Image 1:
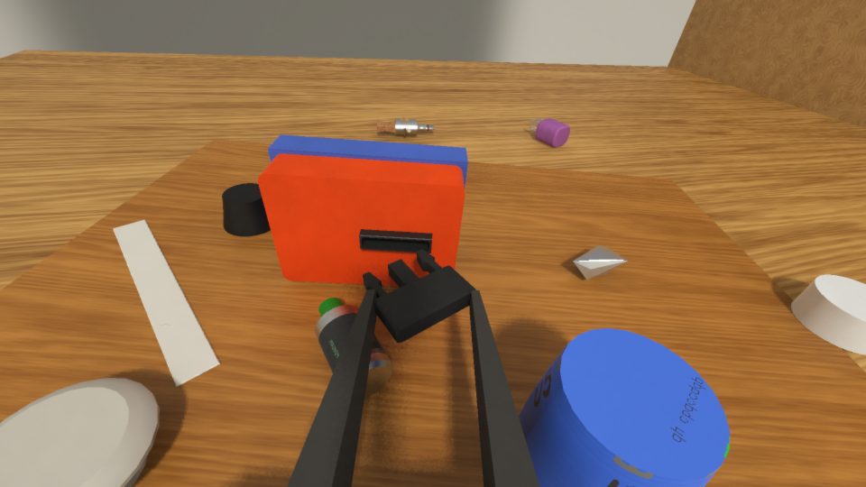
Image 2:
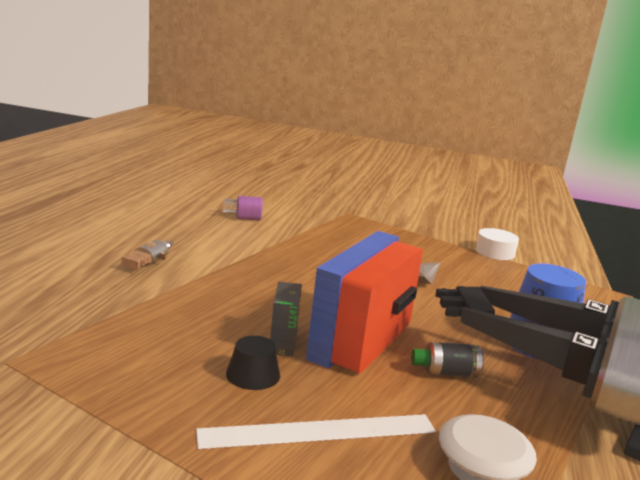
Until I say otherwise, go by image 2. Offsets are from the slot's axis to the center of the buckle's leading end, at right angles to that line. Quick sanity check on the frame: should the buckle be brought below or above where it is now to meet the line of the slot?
Below

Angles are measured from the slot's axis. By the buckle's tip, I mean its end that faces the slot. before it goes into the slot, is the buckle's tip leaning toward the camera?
yes

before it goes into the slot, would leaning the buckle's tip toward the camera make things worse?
yes

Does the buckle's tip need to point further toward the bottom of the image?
No

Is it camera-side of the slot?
Yes.

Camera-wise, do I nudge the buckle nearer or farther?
farther

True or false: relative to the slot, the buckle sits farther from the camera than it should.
False
